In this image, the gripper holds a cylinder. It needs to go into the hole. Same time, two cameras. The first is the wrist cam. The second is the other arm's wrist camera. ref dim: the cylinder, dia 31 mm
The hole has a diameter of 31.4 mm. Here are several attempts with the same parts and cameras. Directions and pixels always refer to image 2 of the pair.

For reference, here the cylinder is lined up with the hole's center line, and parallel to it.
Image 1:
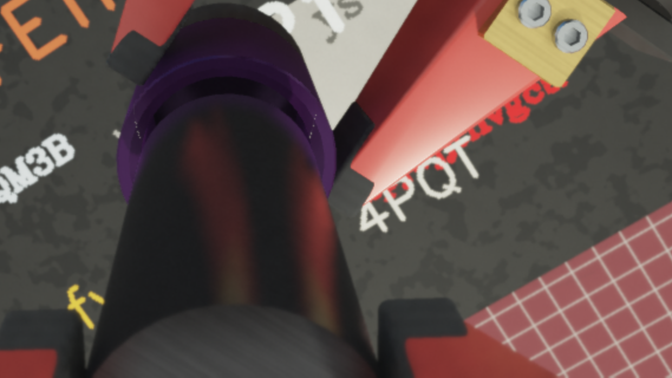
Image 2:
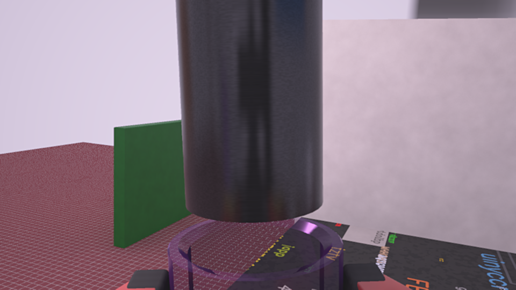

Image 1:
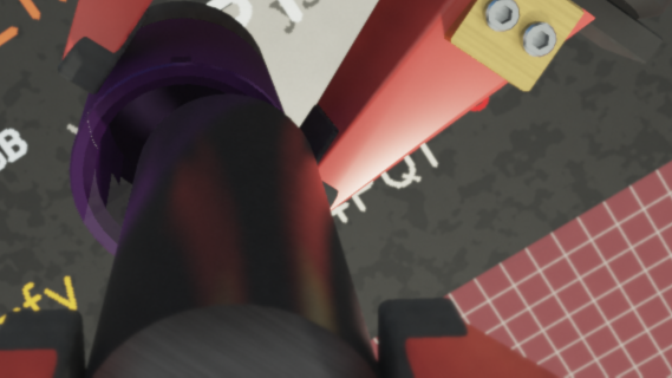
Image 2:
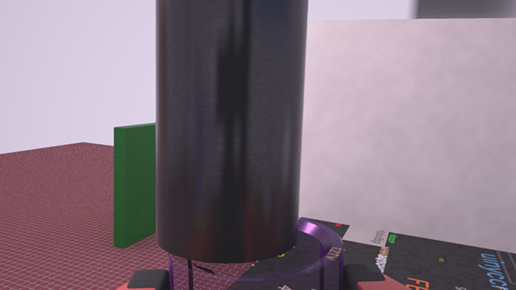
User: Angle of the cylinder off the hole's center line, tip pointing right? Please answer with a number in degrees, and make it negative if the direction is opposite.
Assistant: -3

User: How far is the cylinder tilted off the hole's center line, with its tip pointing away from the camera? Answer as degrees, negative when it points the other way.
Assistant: 0

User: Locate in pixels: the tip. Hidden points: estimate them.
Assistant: (227, 234)

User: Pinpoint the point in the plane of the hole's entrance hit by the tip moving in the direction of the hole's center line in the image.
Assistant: (228, 246)

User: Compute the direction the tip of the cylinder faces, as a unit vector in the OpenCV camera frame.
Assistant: [-0.03, 0.99, 0.13]
